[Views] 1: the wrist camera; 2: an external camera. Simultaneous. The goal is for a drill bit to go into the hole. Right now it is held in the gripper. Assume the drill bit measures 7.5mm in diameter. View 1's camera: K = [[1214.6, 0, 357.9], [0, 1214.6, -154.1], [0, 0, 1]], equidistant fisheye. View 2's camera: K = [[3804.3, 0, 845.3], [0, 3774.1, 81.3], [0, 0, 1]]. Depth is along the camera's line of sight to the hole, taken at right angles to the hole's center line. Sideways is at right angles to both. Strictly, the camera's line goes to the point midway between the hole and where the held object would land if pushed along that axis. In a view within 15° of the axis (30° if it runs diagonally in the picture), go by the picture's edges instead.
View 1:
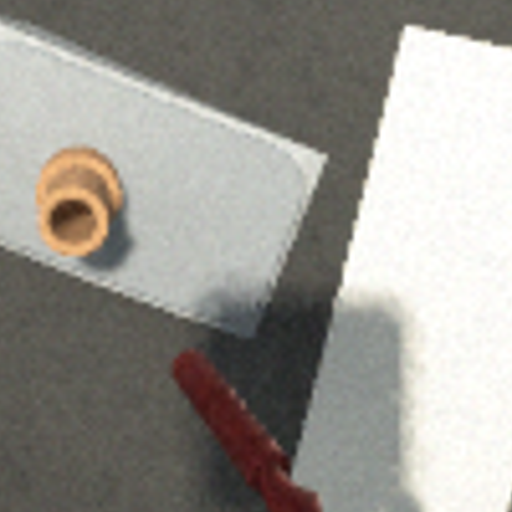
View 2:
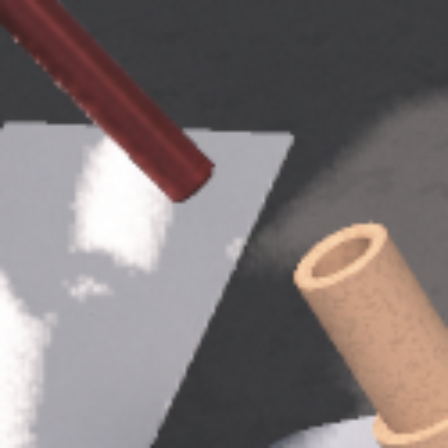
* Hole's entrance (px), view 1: (72,222)
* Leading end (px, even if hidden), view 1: (189,366)
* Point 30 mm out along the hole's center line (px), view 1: (65,263)
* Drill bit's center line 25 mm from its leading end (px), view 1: (234,426)
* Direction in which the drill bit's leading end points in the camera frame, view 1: [-0.41, -0.02, 0.91]
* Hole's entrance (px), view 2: (338,253)
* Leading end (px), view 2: (196,186)
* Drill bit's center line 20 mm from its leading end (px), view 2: (91,77)
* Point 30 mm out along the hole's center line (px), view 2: (218,63)
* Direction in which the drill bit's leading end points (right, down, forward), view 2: [0.63, 0.72, 0.29]
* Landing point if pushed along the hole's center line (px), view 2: (216,217)
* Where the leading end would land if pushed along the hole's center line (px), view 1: (187,357)
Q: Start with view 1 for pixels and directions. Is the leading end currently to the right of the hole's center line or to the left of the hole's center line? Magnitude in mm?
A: 20.3 mm right
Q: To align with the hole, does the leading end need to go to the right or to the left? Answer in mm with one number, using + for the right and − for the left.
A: -20.3
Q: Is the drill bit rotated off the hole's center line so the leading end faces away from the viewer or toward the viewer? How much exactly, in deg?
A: 6° toward
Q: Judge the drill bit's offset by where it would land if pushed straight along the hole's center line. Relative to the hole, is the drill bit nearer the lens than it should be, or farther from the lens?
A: Farther
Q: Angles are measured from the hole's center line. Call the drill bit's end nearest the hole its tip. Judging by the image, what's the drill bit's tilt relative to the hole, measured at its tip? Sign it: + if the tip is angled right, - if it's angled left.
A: -13°
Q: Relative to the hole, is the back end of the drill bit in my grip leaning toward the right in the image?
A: Yes
